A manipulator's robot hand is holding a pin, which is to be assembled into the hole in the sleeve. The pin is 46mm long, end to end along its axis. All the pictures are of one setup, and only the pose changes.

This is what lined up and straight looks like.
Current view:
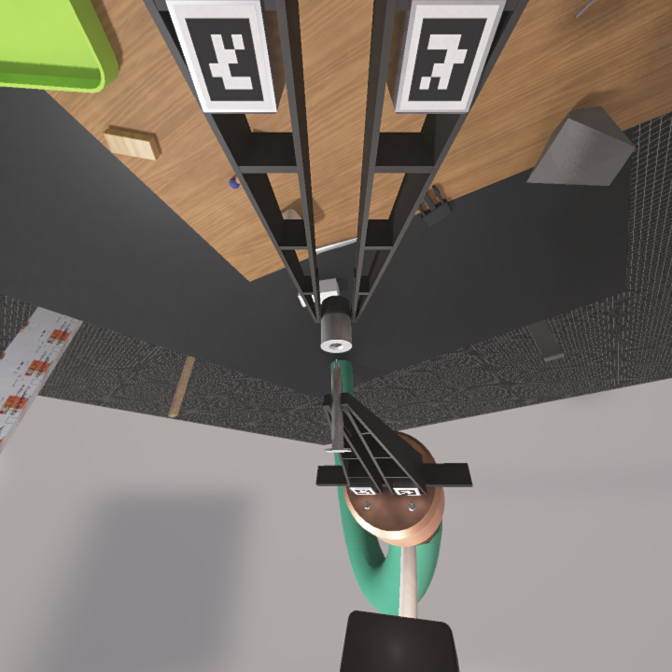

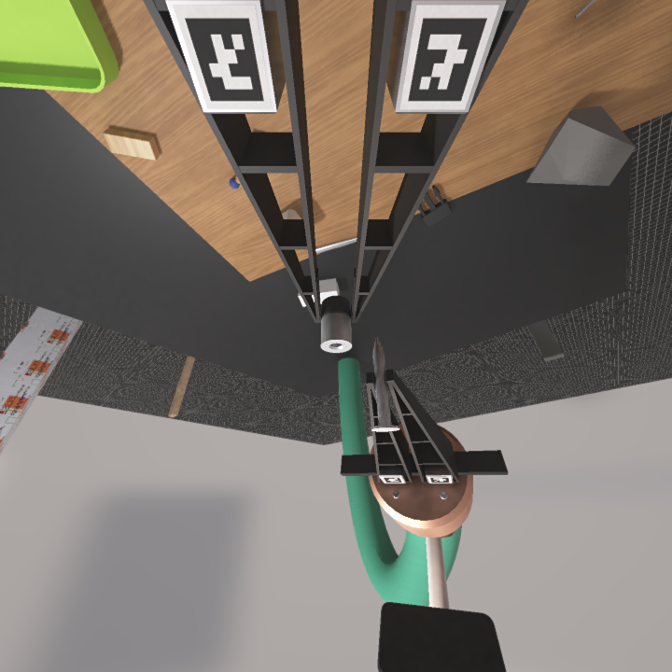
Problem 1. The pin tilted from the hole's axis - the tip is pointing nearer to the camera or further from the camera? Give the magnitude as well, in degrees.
0 degrees
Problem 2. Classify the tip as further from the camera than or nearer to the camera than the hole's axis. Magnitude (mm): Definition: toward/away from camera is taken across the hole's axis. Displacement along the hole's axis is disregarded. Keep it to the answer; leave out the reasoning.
Nearer, 9.4 mm
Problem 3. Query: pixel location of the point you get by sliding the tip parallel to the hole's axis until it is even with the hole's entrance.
(376, 336)

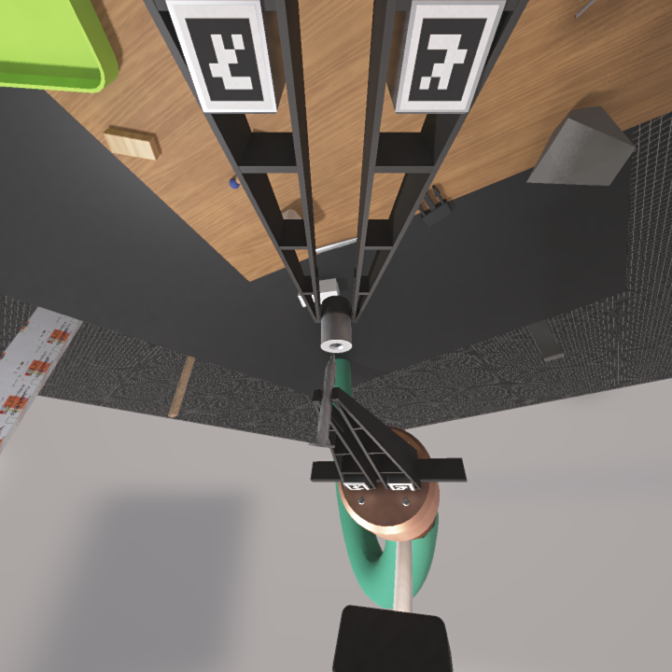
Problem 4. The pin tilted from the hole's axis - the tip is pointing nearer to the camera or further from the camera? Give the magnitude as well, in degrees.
Nearer, 7 degrees
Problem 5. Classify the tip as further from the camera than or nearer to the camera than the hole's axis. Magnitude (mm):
Nearer, 5.7 mm
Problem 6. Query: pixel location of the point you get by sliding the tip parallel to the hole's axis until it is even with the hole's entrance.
(333, 342)

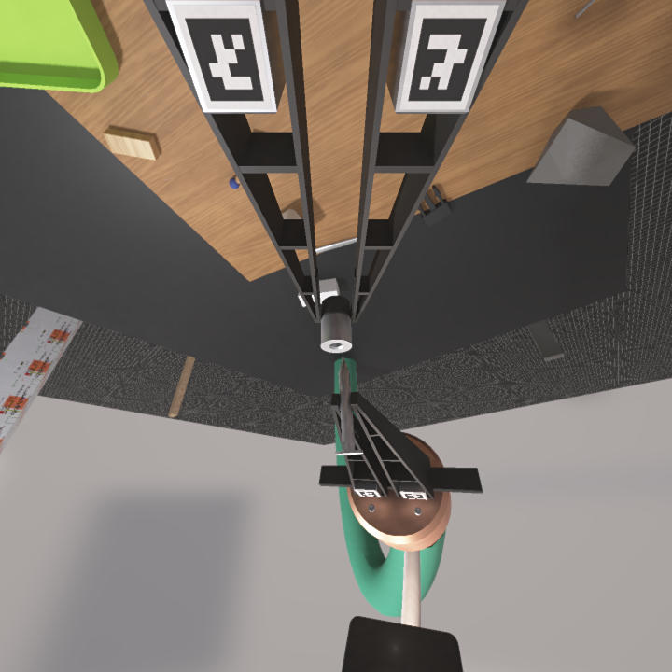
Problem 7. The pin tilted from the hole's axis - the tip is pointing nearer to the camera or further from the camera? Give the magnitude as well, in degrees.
Further, 1 degree
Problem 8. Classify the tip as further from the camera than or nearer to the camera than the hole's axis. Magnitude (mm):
Nearer, 6.5 mm
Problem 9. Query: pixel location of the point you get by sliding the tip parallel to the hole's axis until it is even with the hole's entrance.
(342, 341)

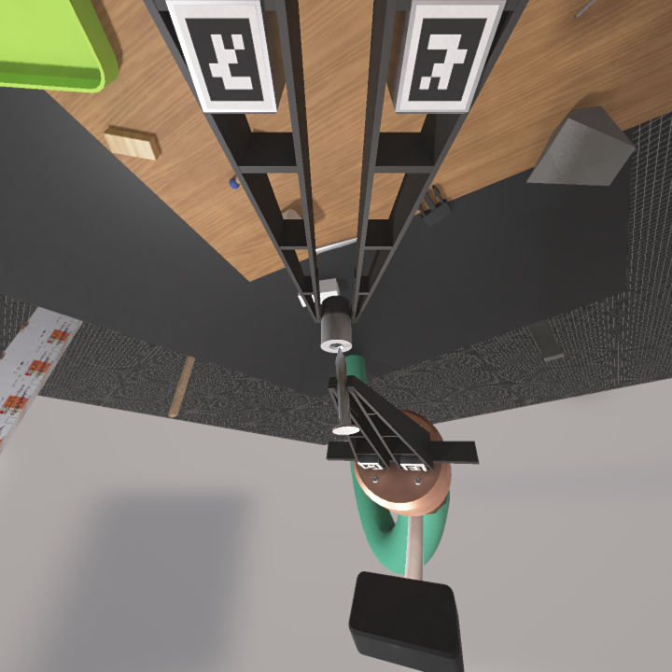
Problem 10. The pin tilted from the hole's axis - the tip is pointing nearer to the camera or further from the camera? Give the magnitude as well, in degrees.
Further, 8 degrees
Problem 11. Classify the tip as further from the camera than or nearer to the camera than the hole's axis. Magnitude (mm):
Further, 1.2 mm
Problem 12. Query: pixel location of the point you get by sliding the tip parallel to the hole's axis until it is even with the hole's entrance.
(339, 347)
